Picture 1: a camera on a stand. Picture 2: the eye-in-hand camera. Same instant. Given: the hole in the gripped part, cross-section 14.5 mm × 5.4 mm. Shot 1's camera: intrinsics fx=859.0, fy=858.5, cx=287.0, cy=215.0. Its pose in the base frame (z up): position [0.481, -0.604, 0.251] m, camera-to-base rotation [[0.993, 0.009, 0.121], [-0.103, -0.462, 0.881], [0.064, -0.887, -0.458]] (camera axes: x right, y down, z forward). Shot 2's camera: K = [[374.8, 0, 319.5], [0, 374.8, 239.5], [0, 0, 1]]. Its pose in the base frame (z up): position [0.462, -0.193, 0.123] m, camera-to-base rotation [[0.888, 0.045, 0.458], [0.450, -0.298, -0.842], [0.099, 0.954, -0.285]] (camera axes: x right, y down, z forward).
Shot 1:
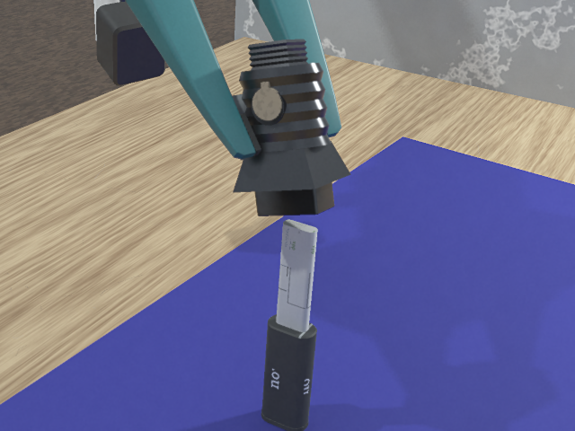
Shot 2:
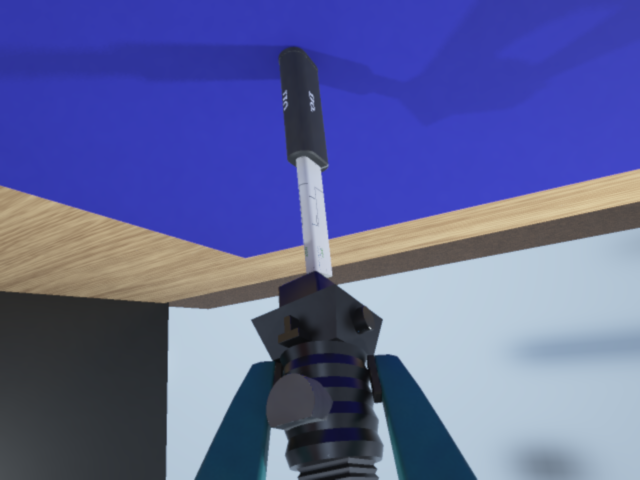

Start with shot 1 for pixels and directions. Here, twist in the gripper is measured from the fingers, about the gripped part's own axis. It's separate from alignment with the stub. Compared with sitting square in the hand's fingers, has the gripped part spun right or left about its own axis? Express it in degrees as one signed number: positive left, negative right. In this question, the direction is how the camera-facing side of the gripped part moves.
-31
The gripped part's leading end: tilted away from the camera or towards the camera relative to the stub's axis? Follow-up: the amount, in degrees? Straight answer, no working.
18 deg towards
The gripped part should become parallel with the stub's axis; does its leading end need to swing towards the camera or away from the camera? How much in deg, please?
18 deg away
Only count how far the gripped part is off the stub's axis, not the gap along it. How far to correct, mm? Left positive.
-2 mm
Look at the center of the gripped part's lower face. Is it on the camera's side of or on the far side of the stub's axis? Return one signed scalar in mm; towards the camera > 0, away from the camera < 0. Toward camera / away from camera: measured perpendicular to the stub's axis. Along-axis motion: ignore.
0
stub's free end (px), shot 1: [300, 226]
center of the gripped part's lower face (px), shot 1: [296, 211]
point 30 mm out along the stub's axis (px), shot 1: [305, 154]
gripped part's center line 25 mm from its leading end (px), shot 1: [288, 146]
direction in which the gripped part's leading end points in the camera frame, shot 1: [0.11, 0.98, 0.16]
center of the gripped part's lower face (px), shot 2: [316, 292]
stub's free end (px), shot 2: [319, 275]
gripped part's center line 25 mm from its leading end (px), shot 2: [324, 359]
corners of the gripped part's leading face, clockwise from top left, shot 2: [276, 287], [316, 269], [353, 296], [316, 311]
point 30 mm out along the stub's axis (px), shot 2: [328, 359]
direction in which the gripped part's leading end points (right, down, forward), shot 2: [-0.11, -0.79, 0.60]
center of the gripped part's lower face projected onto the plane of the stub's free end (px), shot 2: [314, 275]
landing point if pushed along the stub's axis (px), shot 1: [295, 226]
